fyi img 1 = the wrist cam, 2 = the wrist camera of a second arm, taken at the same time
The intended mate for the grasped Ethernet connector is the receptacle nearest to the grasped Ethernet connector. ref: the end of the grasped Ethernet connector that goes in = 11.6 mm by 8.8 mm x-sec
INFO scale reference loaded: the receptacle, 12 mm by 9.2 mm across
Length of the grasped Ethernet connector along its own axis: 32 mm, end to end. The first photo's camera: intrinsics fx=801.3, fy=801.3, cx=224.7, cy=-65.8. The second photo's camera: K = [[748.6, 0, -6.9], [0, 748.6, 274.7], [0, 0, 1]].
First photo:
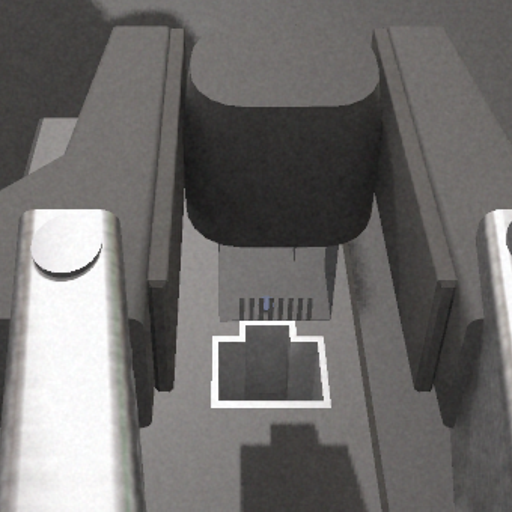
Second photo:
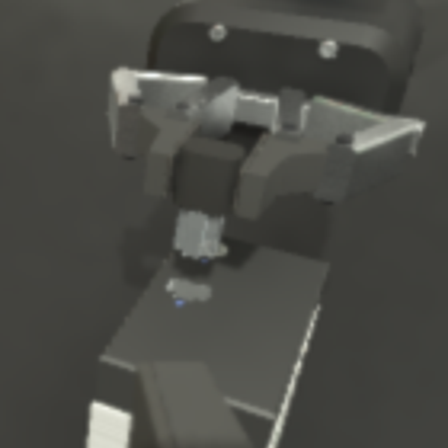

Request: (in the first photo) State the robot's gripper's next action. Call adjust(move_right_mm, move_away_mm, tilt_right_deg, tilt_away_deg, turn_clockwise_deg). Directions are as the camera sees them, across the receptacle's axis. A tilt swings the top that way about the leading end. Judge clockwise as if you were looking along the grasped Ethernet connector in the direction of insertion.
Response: adjust(0.0, 0.1, 0, 0, 0)
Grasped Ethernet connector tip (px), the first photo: (273, 294)
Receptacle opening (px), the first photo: (269, 370)
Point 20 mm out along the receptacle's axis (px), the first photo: (275, 261)
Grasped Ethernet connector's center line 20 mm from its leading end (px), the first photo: (279, 163)
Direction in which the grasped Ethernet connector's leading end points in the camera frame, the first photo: [0.00, 0.85, 0.52]
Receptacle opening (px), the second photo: (188, 288)
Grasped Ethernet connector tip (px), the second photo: (195, 248)
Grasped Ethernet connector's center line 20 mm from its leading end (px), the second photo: (206, 188)
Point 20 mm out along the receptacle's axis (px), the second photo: (198, 233)
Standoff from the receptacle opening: 15 mm
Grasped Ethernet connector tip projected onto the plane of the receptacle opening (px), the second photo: (188, 288)
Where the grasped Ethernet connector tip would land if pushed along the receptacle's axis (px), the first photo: (269, 372)
